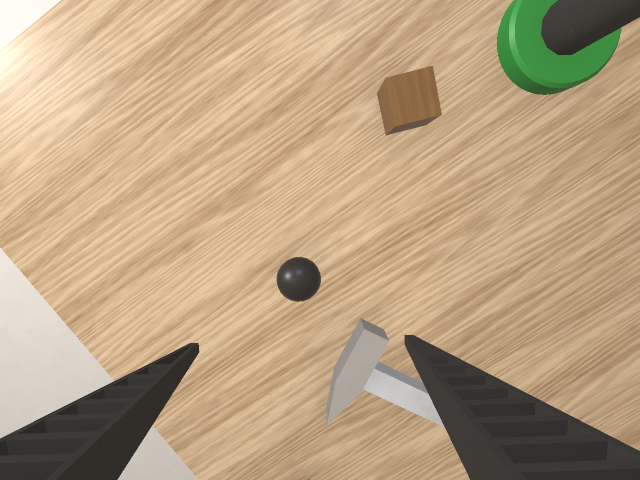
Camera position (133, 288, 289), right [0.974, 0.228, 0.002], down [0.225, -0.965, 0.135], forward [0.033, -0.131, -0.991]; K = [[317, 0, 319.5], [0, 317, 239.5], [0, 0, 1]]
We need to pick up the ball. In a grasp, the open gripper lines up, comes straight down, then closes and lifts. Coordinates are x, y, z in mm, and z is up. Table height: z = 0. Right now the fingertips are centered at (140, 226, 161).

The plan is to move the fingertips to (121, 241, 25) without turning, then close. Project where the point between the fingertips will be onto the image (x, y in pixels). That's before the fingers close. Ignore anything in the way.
(293, 248)

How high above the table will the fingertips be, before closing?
25 mm

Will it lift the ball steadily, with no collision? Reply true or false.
false

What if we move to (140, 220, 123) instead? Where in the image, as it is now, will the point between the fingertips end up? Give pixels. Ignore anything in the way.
(302, 322)

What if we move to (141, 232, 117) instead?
(311, 298)

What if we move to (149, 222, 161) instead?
(321, 355)

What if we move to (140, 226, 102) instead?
(306, 299)
